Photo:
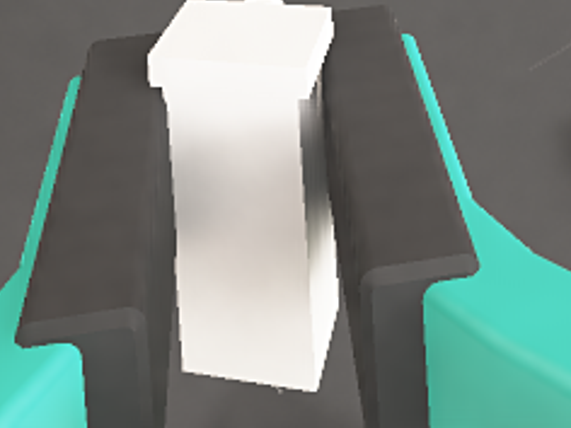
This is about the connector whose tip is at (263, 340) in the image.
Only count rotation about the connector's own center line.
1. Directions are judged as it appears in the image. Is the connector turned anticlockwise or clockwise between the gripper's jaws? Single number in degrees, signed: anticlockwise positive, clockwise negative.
-20
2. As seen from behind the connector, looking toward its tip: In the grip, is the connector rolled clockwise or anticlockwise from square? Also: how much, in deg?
20° clockwise
